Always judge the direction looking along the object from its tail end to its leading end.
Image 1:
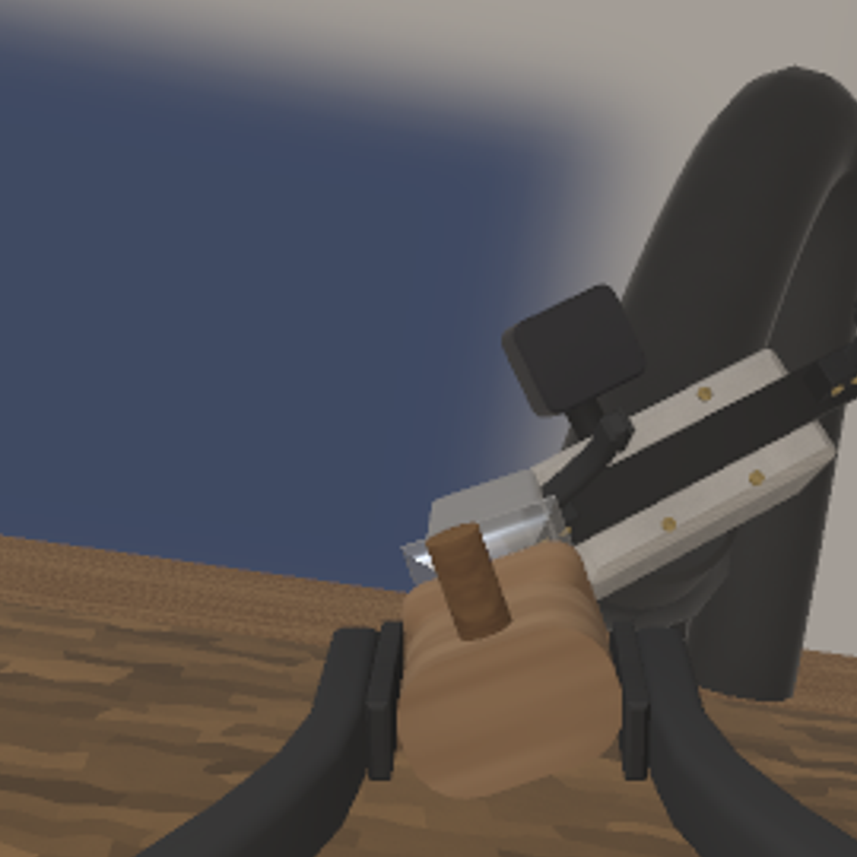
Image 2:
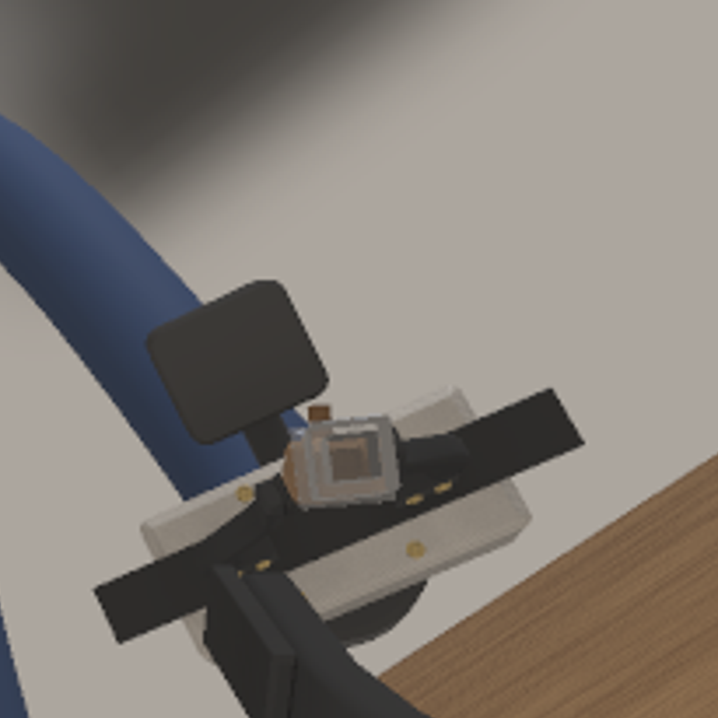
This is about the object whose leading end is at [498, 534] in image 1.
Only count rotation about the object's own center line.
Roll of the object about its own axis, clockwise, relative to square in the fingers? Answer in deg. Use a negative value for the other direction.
-19

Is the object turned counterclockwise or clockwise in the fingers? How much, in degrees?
19 degrees counterclockwise
